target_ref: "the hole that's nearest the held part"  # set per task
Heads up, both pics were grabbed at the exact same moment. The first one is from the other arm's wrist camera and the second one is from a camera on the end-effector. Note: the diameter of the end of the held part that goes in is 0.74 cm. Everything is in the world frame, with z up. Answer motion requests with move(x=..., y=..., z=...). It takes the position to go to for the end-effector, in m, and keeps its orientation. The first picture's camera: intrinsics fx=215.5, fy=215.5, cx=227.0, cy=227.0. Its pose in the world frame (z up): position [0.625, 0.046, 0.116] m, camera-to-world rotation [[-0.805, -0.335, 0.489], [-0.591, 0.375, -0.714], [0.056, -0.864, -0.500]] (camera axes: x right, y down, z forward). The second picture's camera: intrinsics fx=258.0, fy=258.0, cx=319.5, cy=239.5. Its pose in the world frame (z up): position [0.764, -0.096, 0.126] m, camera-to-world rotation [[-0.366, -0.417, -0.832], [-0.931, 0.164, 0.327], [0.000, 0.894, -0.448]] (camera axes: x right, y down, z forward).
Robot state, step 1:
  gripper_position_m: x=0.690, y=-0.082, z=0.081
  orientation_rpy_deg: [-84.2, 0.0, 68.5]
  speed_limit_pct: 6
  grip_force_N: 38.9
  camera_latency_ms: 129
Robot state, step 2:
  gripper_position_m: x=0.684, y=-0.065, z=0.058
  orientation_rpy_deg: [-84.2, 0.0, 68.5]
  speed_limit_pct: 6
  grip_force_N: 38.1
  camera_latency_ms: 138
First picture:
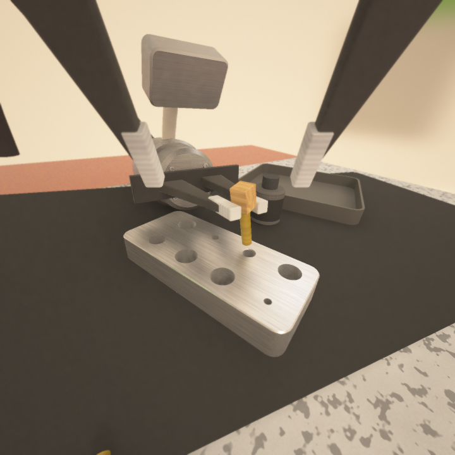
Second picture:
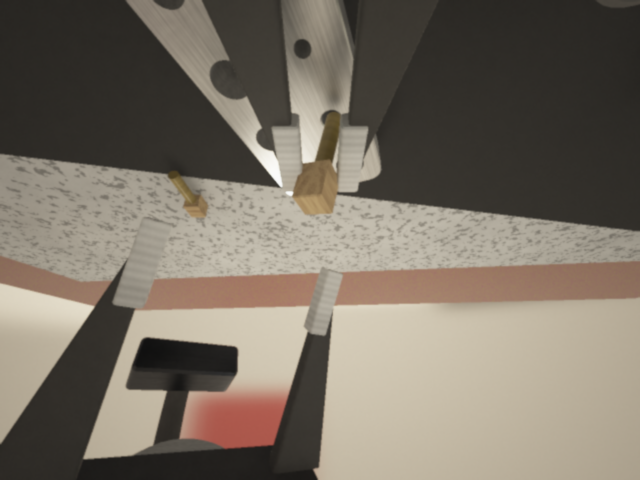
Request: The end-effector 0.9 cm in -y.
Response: move(x=0.684, y=-0.074, z=0.058)
